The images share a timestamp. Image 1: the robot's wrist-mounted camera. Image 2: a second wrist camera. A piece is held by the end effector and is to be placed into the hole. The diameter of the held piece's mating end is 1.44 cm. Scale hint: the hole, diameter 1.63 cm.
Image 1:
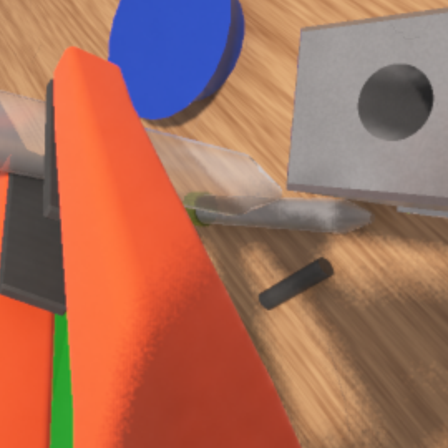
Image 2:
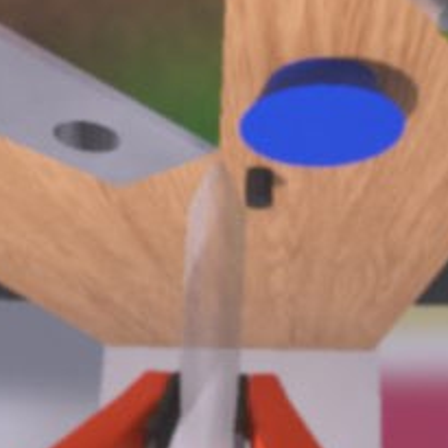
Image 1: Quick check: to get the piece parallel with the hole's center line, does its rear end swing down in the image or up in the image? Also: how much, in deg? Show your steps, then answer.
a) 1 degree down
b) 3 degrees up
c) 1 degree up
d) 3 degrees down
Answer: Tip at x=276, y=193
50 mm back along its center line: x=99, y=153
If it were straight, that would be at x=105, y=169
The difference has a component of 13.7 px up in the image
At about 5.11 px/mm, that's 13.7 / 5.11 = 2.7 mm
Its rear end leans asin(2.7 / 50) = 3° that way, so its tip points down in the image
Answer: d

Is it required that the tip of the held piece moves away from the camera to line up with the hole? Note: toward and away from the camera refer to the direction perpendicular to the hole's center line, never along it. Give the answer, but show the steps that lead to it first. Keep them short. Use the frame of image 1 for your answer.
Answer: Image 1: tip at x=276, y=193, hole at x=393, y=102
Image 2: tip at x=219, y=163, hole at x=87, y=137
Let g be the gap along the axis, d the offset away from image 1's camera, and s the offset downward in image 1
s ≈ 24.7 mm
In image 1 it looks 16.7 mm out along the axis: 0.53 g + 0.84 d - 0.12 s = 16.7
In image 2 it looks 1.1 mm out along the axis: 0.9 g + 0.3 d - 0.33 s = 1.1
Solving: g = 3.1 mm, d = 21.4 mm
Answer: no

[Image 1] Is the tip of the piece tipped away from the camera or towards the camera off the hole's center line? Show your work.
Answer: Tip at x=276, y=193
50 mm back along its center line: x=99, y=153
If it were straight, that would be at x=105, y=169
The difference has a component of 10.9 px away from the camera
At about 3.11 px/mm, that's 10.9 / 3.11 = 3.5 mm
Its rear end leans asin(3.5 / 50) = 4° that way, so its tip points towards the camera
Answer: towards
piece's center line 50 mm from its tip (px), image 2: x=210, y=360
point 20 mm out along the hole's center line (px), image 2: x=80, y=214
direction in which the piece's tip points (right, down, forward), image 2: [0.04, -0.99, 0.15]
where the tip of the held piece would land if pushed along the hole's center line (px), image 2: x=220, y=152
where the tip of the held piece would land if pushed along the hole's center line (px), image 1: x=284, y=194

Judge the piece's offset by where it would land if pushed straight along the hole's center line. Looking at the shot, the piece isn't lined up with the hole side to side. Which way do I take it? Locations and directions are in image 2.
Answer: Left

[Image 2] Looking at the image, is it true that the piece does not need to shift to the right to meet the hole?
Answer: Yes
